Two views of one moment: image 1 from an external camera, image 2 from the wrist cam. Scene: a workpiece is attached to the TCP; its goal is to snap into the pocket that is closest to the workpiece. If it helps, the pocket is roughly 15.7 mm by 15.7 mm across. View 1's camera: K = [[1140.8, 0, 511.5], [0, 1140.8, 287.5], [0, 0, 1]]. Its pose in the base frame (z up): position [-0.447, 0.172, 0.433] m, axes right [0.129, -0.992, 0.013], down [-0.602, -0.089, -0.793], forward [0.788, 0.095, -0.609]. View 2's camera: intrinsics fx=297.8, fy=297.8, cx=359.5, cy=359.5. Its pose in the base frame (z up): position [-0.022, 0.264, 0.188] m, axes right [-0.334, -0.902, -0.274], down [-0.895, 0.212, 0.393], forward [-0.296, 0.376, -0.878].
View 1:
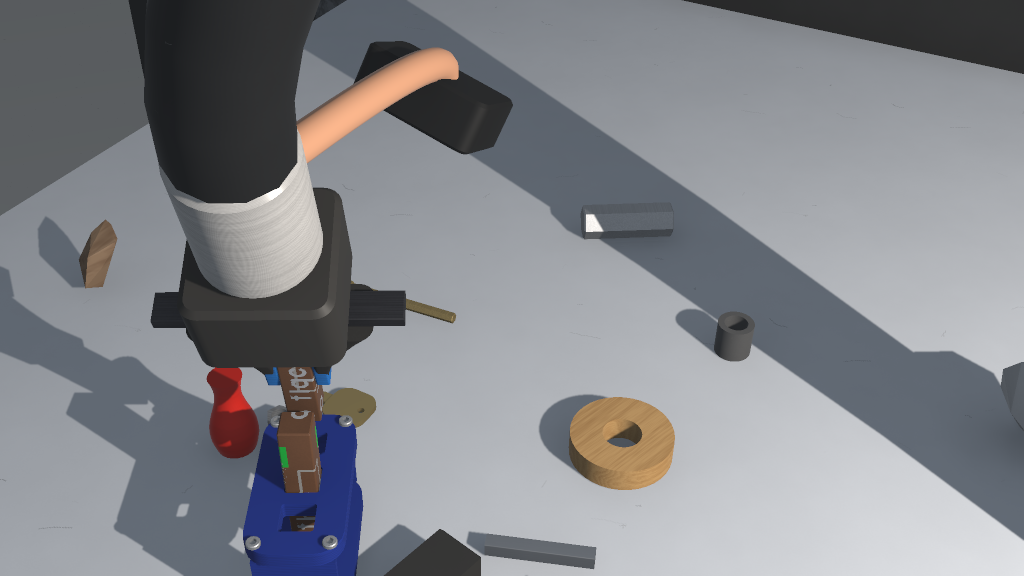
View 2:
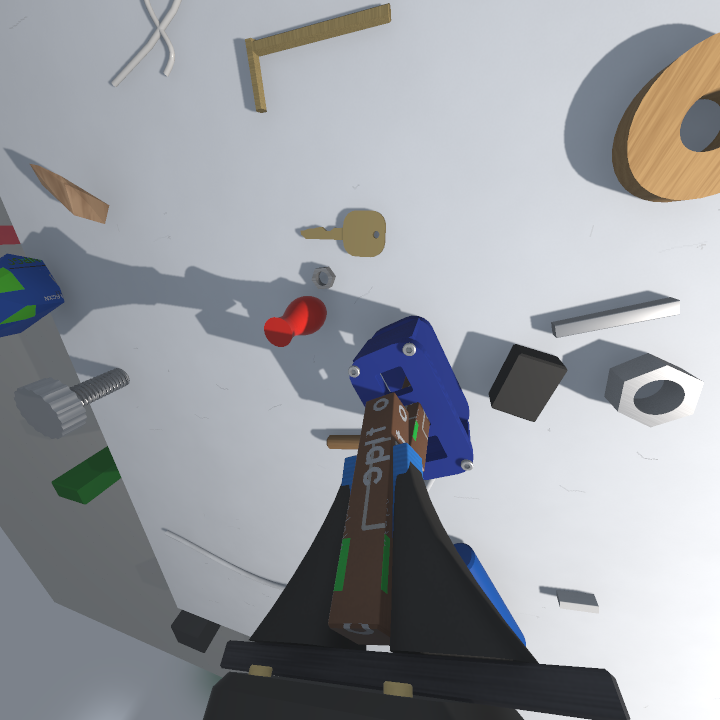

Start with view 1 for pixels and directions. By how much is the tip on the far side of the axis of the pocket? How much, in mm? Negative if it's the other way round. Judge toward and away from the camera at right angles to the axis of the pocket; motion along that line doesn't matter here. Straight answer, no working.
-0.4
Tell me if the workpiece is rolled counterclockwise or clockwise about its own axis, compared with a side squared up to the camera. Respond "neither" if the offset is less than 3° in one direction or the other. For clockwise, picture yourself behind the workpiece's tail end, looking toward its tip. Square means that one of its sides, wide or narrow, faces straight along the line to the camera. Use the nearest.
Clockwise
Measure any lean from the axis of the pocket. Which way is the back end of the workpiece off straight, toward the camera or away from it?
Toward the camera, by 14°.
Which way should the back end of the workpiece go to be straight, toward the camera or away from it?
Away from the camera, by 14°.
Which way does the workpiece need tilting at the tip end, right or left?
Left
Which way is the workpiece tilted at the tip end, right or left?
Right
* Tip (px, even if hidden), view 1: (306, 407)
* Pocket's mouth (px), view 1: (309, 444)
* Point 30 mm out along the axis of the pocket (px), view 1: (302, 396)
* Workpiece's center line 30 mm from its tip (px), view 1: (299, 370)
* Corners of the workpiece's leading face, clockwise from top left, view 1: (293, 395), (322, 395), (320, 420), (290, 420)
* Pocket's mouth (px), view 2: (394, 383)
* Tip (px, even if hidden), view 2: (387, 406)
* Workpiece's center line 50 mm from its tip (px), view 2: (377, 518)
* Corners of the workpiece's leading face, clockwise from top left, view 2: (367, 401), (393, 392), (407, 412), (381, 420)
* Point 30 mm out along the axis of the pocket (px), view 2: (382, 415)
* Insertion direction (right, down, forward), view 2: [0.27, -0.39, 0.88]
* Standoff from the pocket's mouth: 23.4 mm
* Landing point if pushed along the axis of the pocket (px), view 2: (396, 383)
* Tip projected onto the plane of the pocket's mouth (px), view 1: (311, 444)
